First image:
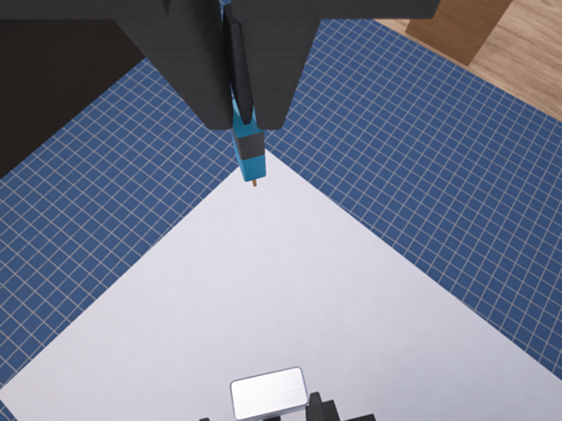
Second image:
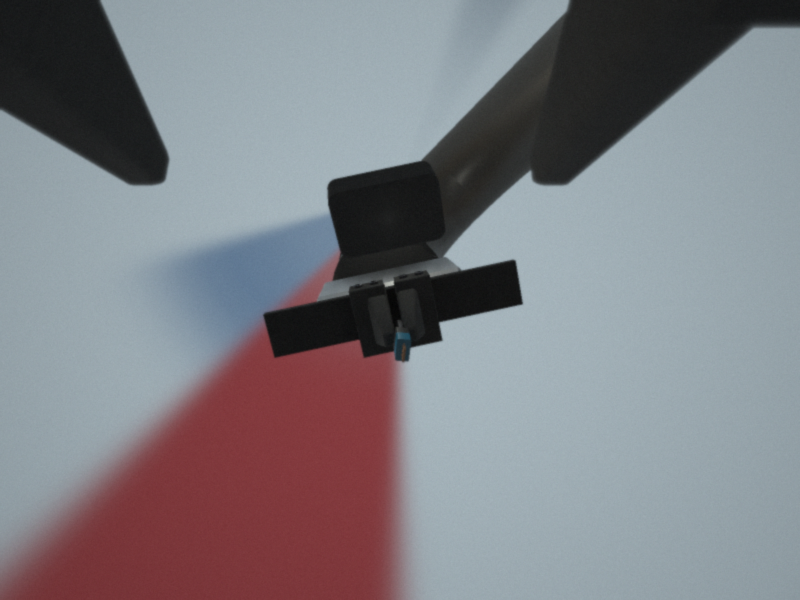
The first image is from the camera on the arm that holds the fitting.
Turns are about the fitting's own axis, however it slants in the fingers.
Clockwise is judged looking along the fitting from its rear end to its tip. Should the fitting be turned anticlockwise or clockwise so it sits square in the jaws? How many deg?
18° clockwise

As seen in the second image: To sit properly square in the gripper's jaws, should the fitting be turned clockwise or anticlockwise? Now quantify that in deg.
18° anticlockwise

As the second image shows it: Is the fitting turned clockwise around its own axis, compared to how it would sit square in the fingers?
Yes
